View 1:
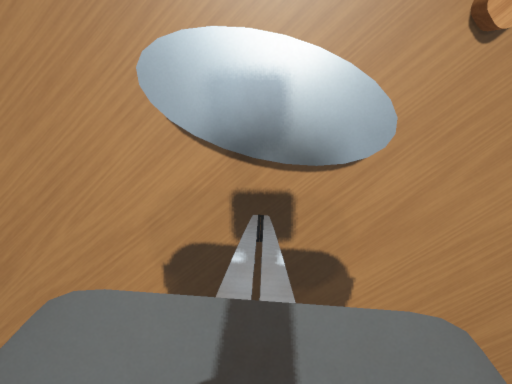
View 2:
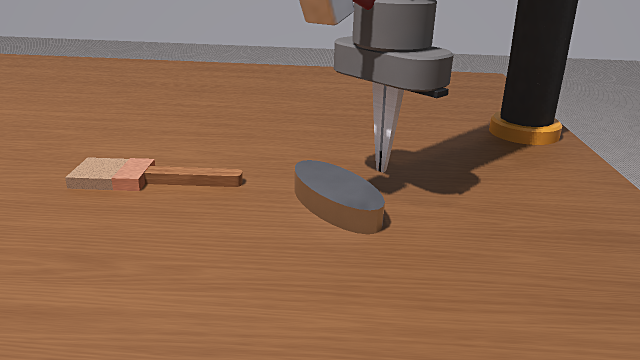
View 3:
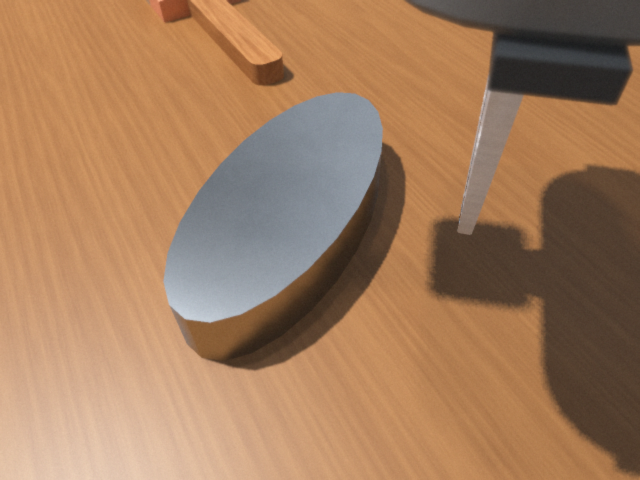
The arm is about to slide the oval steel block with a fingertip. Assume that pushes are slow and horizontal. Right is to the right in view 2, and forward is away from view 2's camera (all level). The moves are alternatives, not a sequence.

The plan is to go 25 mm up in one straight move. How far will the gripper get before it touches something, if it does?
All the way

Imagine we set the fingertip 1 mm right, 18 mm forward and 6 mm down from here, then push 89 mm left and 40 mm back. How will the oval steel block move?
It slides, and turns counterclockwise by about 40° (seen from above).

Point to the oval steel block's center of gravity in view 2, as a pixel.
(336, 193)

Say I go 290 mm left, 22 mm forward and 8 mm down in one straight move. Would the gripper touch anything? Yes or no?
Yes

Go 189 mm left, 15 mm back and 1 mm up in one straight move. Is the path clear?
No.

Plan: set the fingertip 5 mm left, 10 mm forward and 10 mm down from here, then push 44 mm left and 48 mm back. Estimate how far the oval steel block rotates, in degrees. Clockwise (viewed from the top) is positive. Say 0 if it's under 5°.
-10

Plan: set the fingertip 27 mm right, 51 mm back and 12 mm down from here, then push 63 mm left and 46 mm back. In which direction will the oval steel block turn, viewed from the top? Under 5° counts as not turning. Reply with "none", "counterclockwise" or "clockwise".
clockwise

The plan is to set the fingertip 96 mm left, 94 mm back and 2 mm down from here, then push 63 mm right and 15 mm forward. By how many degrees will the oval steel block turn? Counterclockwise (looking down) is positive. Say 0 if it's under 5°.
17

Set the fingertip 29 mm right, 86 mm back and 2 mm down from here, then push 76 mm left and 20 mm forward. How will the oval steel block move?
It slides, and turns clockwise by about 25° (seen from above).

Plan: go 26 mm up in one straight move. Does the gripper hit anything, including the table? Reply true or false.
false

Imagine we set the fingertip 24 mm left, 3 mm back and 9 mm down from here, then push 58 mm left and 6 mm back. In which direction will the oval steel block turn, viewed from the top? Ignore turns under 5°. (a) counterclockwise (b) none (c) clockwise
a

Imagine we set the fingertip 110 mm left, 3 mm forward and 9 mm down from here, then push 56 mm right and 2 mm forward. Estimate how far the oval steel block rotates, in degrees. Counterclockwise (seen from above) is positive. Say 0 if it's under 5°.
-25

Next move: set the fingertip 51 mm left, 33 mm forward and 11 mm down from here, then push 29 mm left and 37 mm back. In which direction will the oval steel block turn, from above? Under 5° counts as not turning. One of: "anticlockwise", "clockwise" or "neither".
anticlockwise
